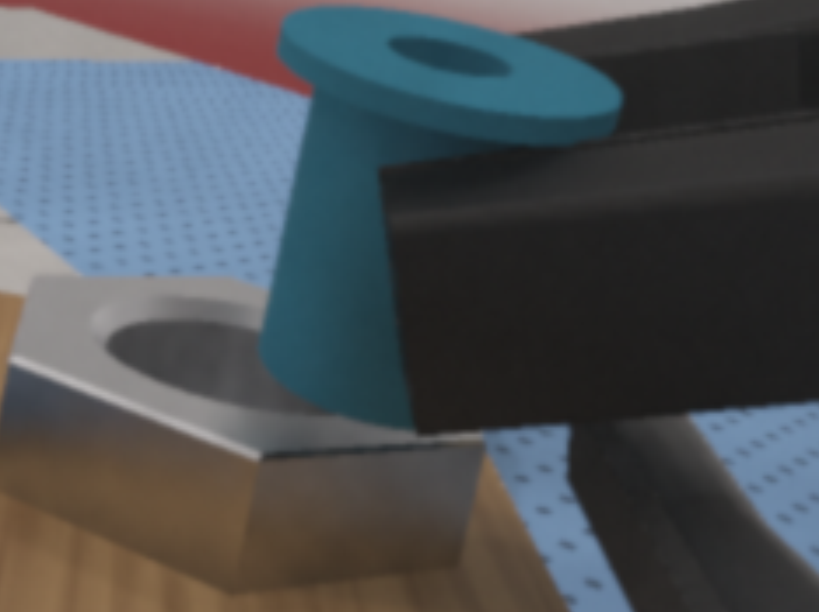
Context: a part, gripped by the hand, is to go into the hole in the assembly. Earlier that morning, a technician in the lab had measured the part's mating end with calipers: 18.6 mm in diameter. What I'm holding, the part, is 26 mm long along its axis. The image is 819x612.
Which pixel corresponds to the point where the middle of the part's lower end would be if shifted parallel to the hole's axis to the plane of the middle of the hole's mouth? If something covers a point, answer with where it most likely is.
(366, 408)

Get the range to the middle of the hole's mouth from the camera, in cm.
13.0 cm

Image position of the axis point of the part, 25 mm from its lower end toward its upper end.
(448, 64)

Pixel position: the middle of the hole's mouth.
(243, 350)

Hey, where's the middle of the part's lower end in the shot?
(375, 368)

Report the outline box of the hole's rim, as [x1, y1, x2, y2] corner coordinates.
[109, 302, 378, 406]

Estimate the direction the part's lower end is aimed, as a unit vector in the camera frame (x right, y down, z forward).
[-0.18, 0.95, 0.27]

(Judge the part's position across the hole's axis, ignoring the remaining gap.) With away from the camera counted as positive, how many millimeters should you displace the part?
7 mm

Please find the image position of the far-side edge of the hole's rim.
(257, 312)

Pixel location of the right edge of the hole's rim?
(378, 382)

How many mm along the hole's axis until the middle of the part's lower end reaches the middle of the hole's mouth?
3 mm

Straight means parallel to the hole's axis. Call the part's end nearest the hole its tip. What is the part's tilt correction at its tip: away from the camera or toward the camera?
The tip needs 7° toward the camera.

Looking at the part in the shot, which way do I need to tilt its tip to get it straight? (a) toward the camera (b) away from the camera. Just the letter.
a

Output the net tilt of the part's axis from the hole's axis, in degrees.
7°
